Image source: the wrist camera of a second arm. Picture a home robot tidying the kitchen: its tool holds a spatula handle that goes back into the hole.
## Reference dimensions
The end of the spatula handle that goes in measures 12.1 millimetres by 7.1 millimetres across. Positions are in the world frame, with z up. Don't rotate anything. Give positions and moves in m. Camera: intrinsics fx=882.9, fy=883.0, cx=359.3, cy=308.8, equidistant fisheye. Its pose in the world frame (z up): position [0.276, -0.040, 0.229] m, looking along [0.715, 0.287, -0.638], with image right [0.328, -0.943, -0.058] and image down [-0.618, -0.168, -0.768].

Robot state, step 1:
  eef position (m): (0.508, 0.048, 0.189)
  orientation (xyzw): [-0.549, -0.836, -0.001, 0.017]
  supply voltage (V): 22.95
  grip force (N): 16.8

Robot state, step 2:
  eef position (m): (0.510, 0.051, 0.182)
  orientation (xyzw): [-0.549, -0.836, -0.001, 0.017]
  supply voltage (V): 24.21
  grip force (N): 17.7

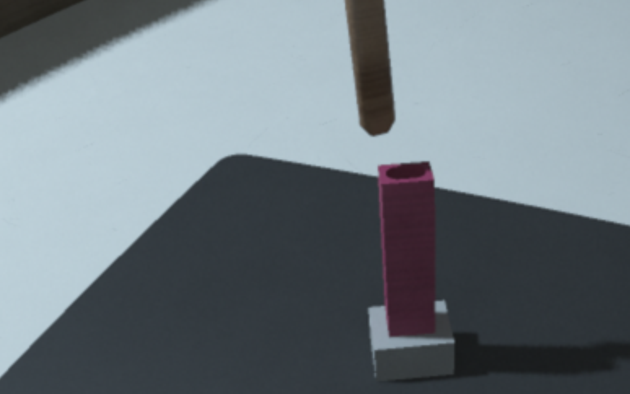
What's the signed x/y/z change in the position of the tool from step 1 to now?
(0.002, 0.003, -0.007)
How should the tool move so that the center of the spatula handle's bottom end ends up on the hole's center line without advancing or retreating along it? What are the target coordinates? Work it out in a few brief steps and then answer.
Now at (0.510, 0.051, 0.182)
Move by (-0.004, -0.010, 0.000)
x: 0.510 - 0.004 = 0.506
y: 0.051 - 0.010 = 0.041
z: 0.182 + 0.000 = 0.182
So: (0.506, 0.041, 0.182)
